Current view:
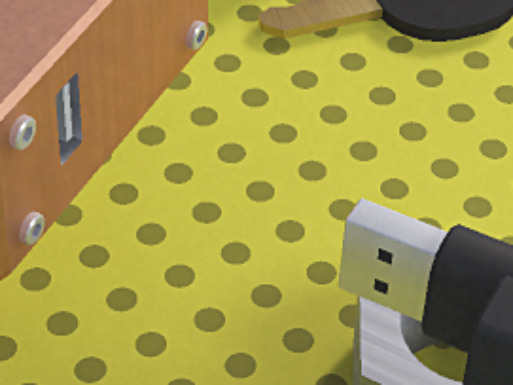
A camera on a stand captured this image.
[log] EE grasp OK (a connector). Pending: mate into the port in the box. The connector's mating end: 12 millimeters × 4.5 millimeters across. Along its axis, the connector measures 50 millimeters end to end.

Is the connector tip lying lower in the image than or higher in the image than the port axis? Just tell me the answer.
Lower
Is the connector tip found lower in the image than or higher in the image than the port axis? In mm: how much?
1.3 mm lower
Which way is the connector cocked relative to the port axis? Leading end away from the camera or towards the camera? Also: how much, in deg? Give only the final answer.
0 degrees
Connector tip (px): (348, 242)
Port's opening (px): (69, 119)
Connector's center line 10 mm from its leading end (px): (423, 272)
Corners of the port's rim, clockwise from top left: (77, 70), (82, 141), (60, 166), (55, 95)
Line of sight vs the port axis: 66 degrees
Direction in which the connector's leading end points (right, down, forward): [-0.90, -0.34, 0.27]
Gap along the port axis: 40.8 mm
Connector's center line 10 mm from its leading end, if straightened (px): (423, 272)
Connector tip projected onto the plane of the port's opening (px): (63, 128)
